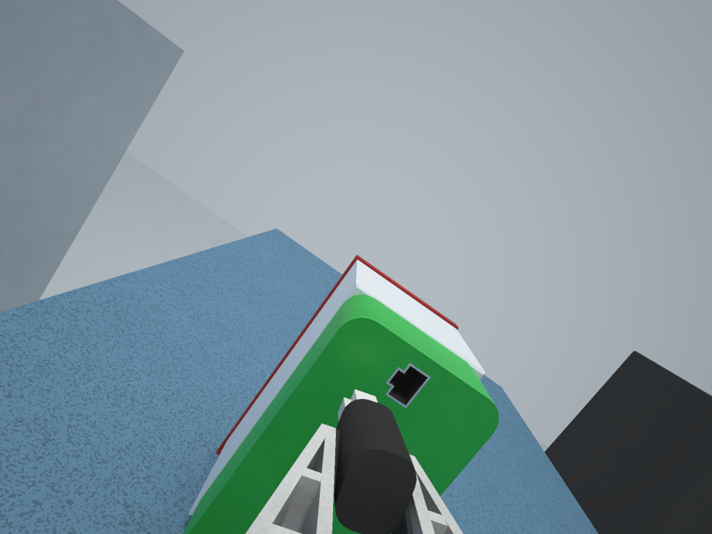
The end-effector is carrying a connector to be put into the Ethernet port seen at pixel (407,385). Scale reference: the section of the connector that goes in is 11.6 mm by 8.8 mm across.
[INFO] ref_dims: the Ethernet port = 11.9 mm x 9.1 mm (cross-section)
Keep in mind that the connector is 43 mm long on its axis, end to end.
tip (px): (358, 410)
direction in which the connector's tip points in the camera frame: [-0.07, -0.09, 0.99]
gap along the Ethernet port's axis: 12.8 mm
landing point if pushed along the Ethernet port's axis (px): (358, 391)
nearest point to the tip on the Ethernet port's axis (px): (412, 404)
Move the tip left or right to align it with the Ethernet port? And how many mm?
right, 16.1 mm
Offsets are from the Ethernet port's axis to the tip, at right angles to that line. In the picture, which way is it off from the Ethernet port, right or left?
left
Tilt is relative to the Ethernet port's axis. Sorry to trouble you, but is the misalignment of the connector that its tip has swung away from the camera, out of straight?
Yes
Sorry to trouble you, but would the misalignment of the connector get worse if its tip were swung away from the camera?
Yes
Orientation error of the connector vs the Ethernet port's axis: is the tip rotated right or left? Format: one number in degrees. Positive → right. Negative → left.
-6
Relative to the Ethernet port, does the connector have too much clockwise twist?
No.
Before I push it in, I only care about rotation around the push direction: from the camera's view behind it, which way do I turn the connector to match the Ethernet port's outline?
Clockwise
